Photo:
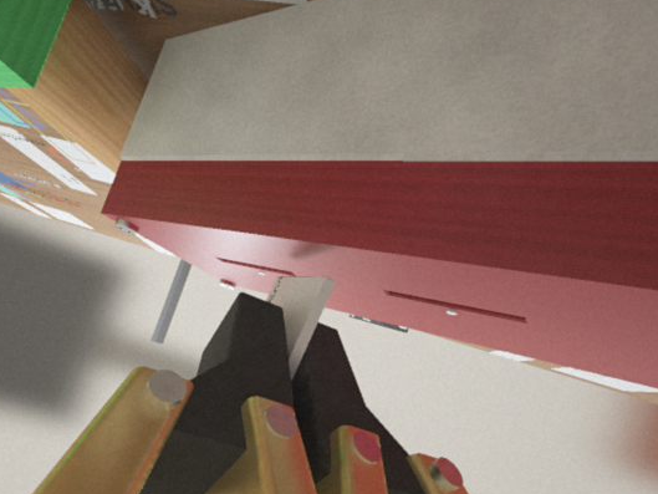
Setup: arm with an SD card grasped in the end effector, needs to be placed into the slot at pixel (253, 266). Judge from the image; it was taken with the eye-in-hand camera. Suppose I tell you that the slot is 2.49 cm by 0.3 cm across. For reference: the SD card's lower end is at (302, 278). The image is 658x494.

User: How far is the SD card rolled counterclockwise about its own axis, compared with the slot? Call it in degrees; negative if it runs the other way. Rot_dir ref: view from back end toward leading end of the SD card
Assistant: +37

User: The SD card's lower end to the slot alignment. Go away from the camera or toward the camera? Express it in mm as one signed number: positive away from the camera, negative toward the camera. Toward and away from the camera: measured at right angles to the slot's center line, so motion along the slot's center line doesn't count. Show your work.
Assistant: Leading end at (302, 278), slot at (253, 266)
Gap along the axis ≈ 4.5 mm
Pushed straight in, it lands at (309, 257)
Its miss has a component of 26.0 px toward the camera
Scale that way ≈ 0.98 px/mm
Offset = 26.0 / 0.98 = 26.5 mm
Final answer: +26.5

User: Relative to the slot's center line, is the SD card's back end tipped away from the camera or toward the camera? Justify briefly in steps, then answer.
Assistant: If it were straight, the SD card would be seen about 78° from end-on
It's seen about 80° from end-on
Its back end leans 80 - 78 = 2° away from the camera, so its leading end points toward the camera
Final answer: away

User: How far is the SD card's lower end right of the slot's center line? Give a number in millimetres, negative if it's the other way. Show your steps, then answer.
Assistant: Leading end at (302, 278), slot at (253, 266)
Gap along the axis ≈ 4.5 mm
Pushed straight in, it lands at (309, 257)
Its miss has a component of 48.5 px right
Scale that way ≈ 4.24 px/mm
Offset = 48.5 / 4.24 = 11.4 mm
Final answer: +11.4

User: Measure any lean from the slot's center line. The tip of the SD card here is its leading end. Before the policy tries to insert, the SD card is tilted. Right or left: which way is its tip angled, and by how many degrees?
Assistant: Right, 5 degrees

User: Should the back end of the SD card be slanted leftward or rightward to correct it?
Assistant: It should be slanted rightward.

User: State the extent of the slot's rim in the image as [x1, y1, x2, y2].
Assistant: [216, 257, 295, 276]

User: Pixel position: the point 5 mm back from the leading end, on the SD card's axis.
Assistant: (292, 300)

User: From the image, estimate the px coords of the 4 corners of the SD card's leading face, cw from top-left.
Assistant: (276, 275), (326, 276), (336, 281), (284, 279)

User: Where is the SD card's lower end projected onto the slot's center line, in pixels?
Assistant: (248, 281)

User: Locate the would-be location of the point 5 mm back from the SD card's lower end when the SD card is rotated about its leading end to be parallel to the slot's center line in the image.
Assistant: (294, 301)
